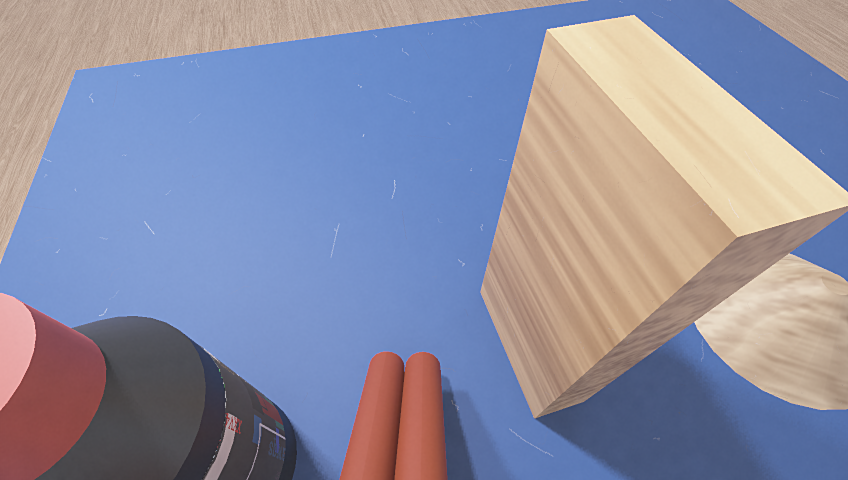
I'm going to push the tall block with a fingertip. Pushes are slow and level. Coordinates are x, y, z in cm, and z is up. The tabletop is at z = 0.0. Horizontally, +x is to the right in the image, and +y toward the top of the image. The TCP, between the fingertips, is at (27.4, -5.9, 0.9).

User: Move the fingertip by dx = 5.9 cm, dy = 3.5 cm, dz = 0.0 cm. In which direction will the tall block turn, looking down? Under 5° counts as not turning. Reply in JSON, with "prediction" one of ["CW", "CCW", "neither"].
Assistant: {"prediction": "CW"}

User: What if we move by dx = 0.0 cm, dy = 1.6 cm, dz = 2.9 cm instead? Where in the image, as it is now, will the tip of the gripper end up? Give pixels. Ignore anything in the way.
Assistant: (403, 303)

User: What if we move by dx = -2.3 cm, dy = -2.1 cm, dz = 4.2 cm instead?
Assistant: (311, 408)
